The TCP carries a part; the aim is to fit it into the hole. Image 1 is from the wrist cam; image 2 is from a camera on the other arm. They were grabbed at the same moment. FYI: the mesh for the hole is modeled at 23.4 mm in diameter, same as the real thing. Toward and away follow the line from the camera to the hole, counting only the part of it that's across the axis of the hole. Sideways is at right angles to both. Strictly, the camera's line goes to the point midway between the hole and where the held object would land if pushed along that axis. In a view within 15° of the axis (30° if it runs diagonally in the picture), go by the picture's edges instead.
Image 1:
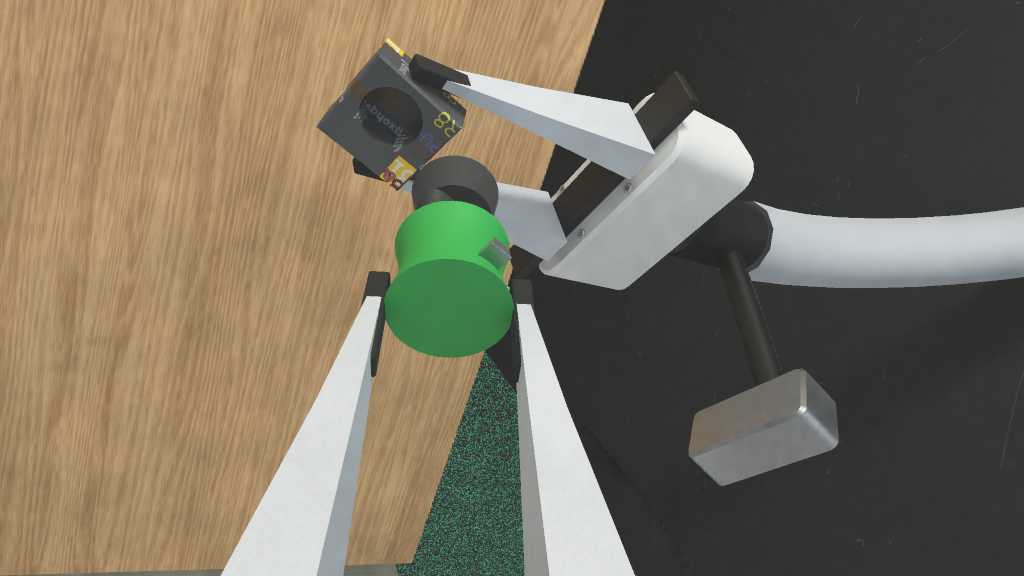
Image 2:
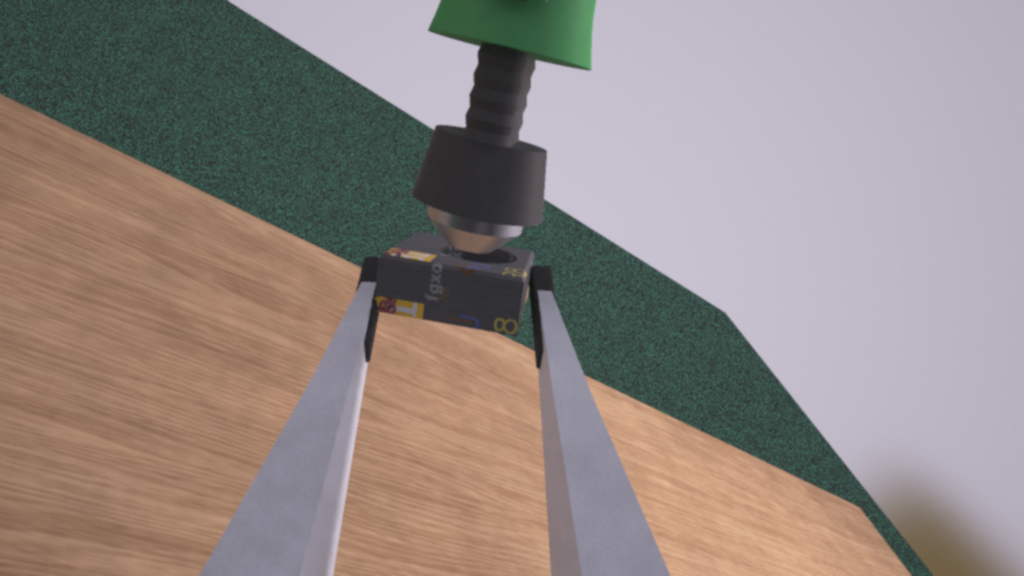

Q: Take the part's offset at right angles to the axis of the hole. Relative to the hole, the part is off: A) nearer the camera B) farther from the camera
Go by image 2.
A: A
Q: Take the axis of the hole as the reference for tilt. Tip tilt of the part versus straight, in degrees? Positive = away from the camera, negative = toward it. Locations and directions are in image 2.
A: +3°
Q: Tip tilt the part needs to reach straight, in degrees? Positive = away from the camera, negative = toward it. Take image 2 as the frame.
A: -3°
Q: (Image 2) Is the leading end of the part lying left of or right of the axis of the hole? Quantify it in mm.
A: Left, 2.5 mm
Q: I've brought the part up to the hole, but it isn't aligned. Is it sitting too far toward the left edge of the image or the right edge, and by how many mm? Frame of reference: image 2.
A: The left edge, 2.5 mm
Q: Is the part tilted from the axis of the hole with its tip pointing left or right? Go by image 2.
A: Left
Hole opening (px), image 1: (390, 118)
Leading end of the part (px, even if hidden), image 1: (456, 181)
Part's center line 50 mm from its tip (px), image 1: (452, 259)
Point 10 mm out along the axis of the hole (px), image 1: (385, 130)
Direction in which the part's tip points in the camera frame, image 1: [-0.05, -0.63, 0.78]
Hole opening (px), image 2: (478, 253)
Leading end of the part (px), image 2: (469, 245)
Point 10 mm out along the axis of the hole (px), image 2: (482, 219)
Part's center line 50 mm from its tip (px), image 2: (515, 27)
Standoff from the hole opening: 8.6 mm
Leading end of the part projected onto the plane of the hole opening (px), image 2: (465, 279)
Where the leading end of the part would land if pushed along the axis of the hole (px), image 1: (458, 170)
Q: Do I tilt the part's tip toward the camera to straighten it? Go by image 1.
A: Yes.
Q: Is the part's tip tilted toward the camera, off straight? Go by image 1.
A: No.
